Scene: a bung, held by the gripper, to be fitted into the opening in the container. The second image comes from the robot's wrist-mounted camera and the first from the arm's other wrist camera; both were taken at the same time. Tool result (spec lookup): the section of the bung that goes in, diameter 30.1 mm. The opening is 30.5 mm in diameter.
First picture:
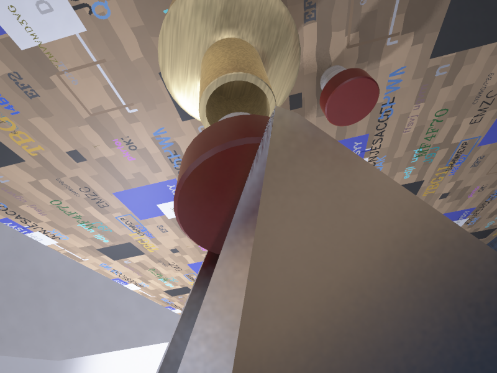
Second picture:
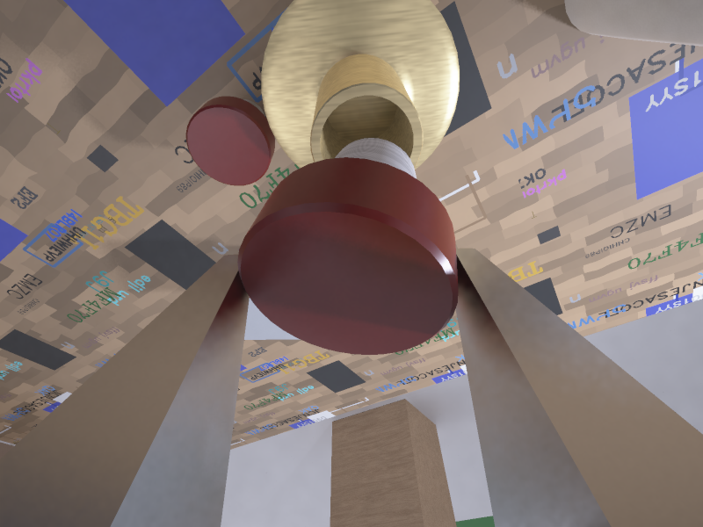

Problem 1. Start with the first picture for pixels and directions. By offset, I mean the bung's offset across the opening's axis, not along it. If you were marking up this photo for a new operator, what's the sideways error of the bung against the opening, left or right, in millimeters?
Left, 1.2 mm
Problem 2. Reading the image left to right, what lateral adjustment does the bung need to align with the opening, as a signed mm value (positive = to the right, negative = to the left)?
+1.2 mm
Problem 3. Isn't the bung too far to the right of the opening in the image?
No
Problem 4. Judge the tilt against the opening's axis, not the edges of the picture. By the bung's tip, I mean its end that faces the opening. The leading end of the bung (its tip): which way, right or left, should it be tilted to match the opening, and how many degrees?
Right, 2°
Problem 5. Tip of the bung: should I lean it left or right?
Right.
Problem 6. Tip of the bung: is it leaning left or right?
Left.
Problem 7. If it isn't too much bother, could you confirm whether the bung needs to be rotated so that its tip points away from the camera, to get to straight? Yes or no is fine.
No
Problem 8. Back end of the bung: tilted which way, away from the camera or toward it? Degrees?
Toward the camera, 12°
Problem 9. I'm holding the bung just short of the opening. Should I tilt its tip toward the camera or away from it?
Toward the camera.
